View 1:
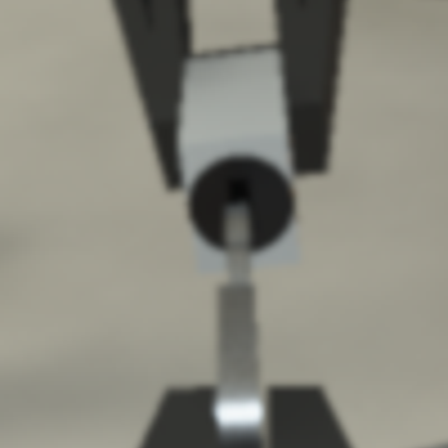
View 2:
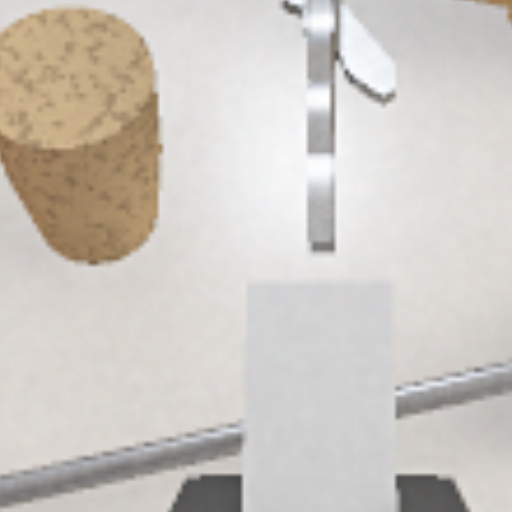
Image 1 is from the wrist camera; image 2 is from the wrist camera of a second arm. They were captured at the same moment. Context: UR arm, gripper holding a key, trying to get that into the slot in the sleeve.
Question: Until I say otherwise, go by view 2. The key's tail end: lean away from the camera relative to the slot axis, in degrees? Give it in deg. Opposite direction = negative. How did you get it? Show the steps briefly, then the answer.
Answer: Leading end at (321, 247)
20 mm back along its center line: (321, 71)
If it were straight, that would be at (321, 60)
The difference has a component of 10.6 px away from the camera
At about 6.82 px/mm, that's 10.6 / 6.82 = 1.6 mm
Its tail end leans asin(1.6 / 20) = 5° that way, so its leading end points toward the camera
Answer: 5
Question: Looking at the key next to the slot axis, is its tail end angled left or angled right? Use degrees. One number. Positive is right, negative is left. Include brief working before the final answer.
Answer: Leading end at (321, 247)
20 mm back along its center line: (321, 71)
If it were straight, that would be at (321, 60)
The difference has a component of 0.1 px left
At about 10.81 px/mm, that's 0.1 / 10.81 = 0.0 mm
Its tail end leans asin(0.0 / 20) = 0° that way
Answer: 0
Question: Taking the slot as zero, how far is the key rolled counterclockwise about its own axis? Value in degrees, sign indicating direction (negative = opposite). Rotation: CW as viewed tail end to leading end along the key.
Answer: -4
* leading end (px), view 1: (237, 212)
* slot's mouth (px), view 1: (241, 205)
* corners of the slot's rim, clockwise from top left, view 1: (226, 179), (248, 177), (255, 230), (234, 232)
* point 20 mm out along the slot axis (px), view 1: (242, 284)
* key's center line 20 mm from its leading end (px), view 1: (240, 310)
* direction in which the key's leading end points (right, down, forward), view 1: [0.00, -0.54, 0.84]
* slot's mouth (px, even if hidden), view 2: (319, 327)
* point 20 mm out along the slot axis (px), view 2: (319, 133)
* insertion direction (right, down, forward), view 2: [0.00, 0.92, -0.40]
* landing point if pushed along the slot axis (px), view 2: (321, 315)
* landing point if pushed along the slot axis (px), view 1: (237, 188)
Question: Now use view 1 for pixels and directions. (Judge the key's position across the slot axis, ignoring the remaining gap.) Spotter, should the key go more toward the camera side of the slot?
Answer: No
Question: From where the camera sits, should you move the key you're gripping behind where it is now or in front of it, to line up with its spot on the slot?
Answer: Behind
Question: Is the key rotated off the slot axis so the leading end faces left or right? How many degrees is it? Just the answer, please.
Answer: left, 1°
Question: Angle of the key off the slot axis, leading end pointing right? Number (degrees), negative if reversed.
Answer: -1
